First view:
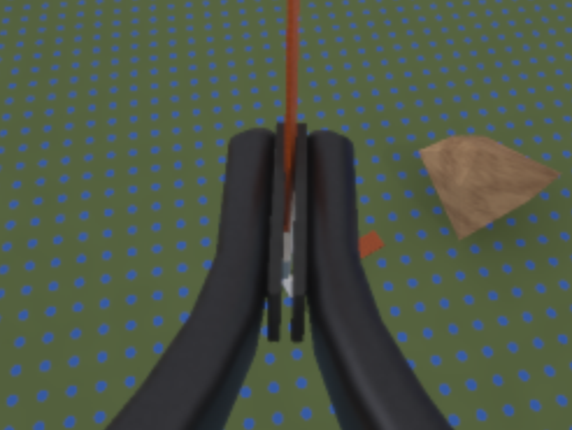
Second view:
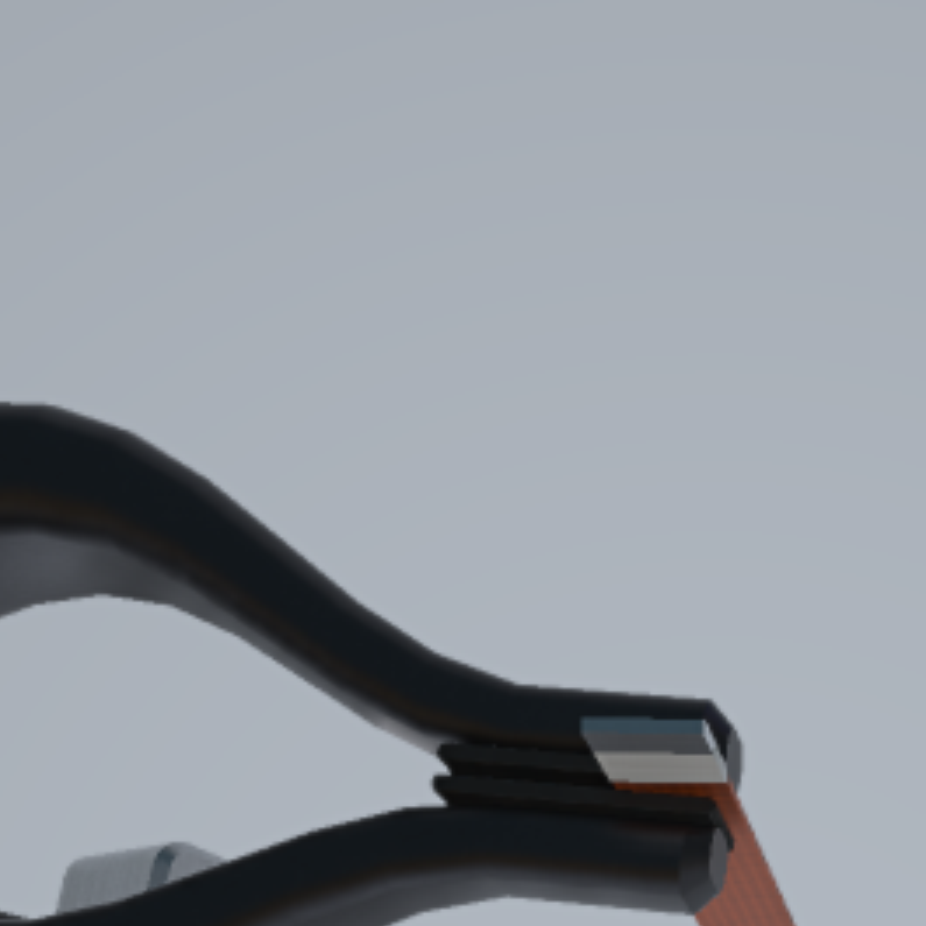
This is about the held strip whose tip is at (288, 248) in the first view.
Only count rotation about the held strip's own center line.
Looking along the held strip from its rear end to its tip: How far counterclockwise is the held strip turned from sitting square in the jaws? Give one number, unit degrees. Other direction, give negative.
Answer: -4
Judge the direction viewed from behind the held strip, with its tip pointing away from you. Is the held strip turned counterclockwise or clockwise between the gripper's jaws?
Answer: clockwise
